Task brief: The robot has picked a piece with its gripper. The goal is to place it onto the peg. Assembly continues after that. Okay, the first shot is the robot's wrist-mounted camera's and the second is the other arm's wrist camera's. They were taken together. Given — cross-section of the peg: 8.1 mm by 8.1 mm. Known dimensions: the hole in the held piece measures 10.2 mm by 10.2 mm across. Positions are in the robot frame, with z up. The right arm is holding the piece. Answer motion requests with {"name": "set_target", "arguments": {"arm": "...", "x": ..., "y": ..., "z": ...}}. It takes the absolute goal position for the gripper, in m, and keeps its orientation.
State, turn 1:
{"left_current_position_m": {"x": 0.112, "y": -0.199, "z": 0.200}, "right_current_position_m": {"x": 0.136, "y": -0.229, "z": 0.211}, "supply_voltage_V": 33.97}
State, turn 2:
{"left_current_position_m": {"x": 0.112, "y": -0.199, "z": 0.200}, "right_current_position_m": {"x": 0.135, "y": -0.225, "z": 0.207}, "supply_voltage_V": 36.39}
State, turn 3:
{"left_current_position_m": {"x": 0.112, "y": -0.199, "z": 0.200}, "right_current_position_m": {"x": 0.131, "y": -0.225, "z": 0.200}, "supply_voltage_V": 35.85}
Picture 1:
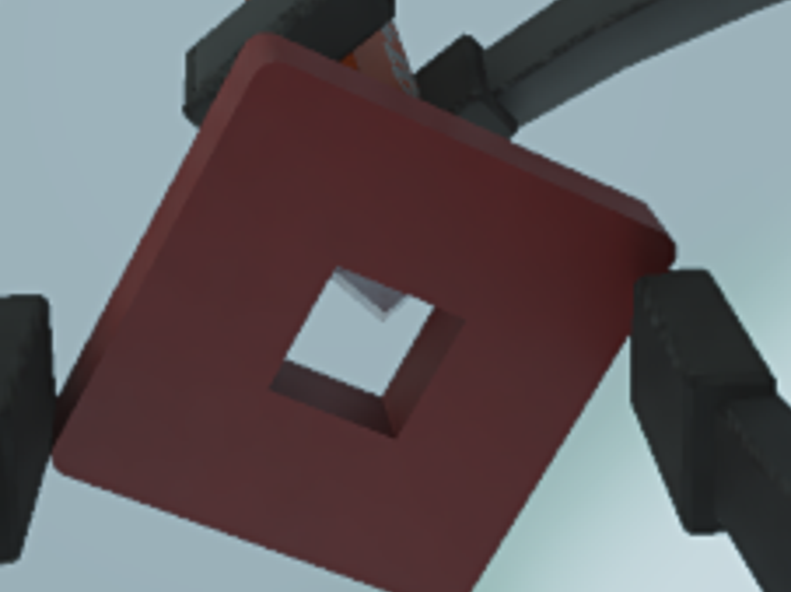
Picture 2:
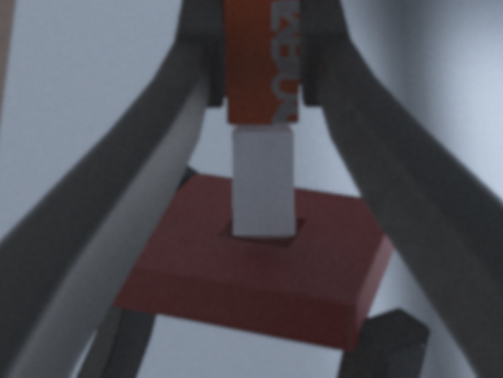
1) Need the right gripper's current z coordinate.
0.200
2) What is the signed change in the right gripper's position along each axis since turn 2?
{"x": -0.004, "y": 0.000, "z": -0.007}
